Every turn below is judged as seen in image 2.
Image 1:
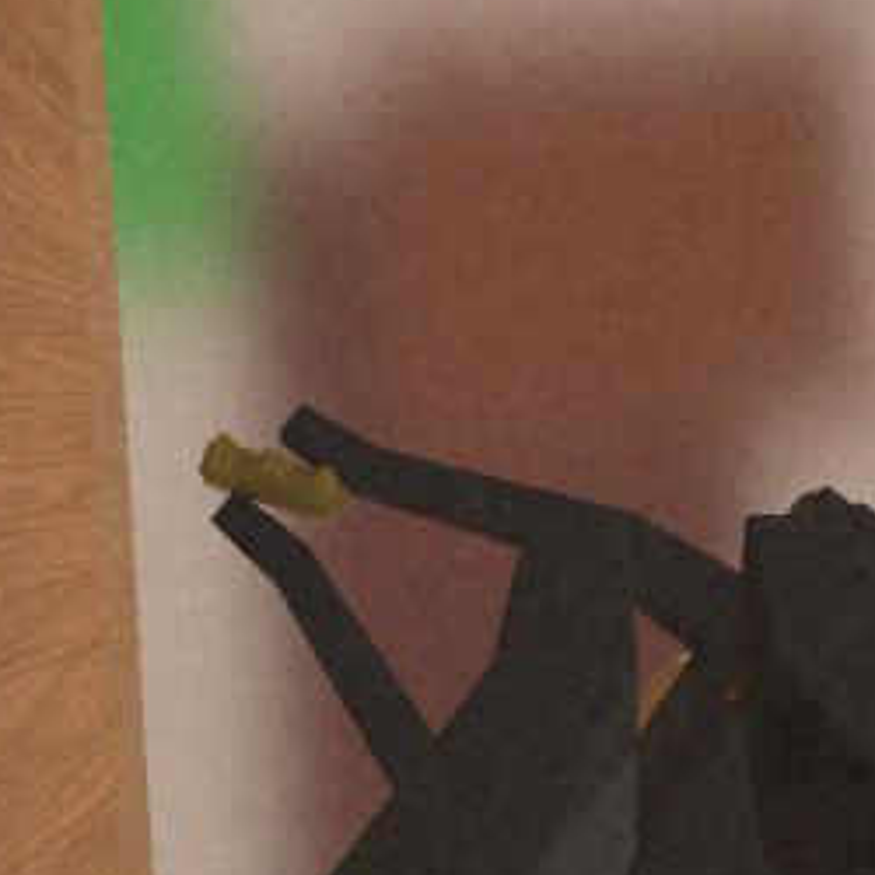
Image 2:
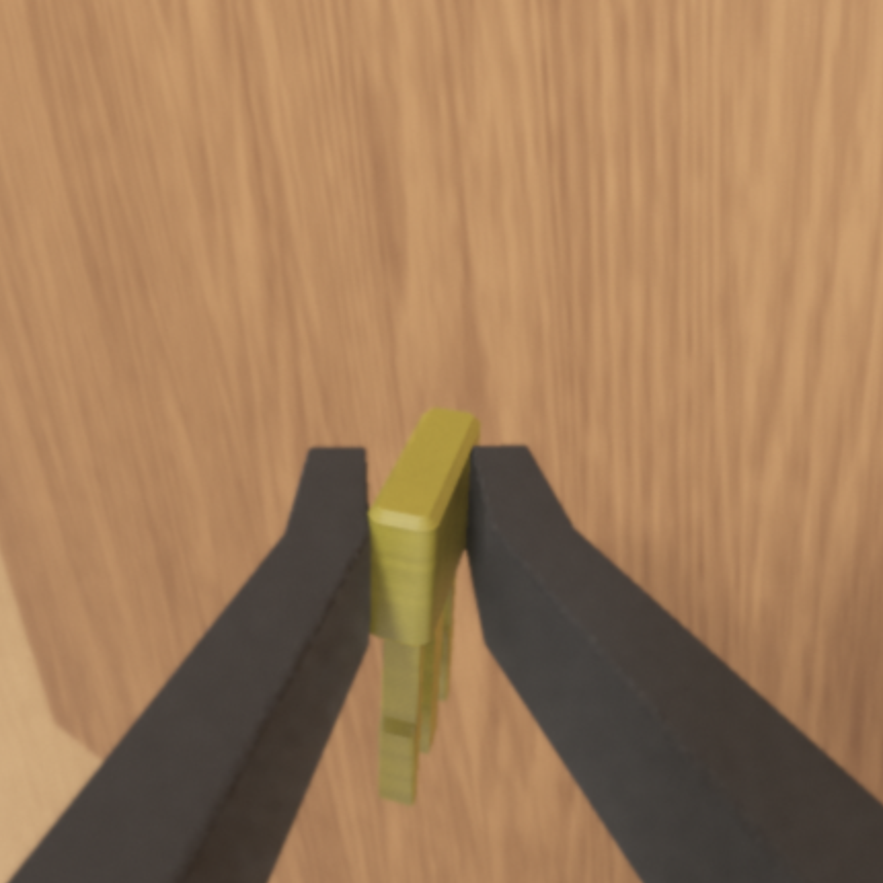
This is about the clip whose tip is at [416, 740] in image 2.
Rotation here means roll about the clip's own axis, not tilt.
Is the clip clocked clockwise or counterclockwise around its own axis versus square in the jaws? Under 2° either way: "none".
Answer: clockwise
